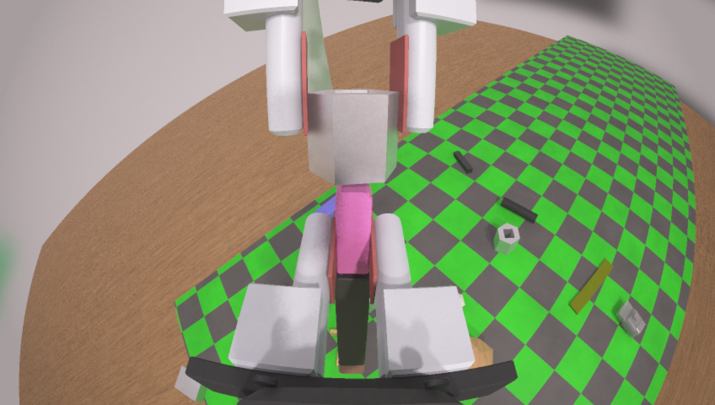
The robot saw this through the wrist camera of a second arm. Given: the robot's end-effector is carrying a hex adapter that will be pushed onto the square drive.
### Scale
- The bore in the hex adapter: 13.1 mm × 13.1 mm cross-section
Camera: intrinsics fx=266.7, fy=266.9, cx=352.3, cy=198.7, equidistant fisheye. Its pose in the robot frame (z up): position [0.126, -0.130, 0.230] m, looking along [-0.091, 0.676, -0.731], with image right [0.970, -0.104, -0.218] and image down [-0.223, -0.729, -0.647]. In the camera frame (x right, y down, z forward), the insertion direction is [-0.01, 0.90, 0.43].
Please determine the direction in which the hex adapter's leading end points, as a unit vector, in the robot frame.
[-0.24, -0.35, -0.91]
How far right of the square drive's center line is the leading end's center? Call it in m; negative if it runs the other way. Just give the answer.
-0.0001
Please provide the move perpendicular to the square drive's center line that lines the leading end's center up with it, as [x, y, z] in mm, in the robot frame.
[0.0, -2.0, 0.8]
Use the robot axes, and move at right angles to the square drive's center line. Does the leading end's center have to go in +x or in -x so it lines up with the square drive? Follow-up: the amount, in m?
0.0000 m
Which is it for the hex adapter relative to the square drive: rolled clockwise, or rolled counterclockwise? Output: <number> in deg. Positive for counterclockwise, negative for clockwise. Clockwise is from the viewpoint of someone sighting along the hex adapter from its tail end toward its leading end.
+9
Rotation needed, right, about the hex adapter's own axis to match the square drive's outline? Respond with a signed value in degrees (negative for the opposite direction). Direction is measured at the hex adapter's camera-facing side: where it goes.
-9
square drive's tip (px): (353, 187)
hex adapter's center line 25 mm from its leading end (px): (353, 97)
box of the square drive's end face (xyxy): [338, 181, 369, 193]
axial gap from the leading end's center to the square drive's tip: 0.0061 m
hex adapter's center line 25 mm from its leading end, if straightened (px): (354, 97)
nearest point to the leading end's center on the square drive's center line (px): (354, 171)
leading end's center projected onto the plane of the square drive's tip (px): (353, 185)
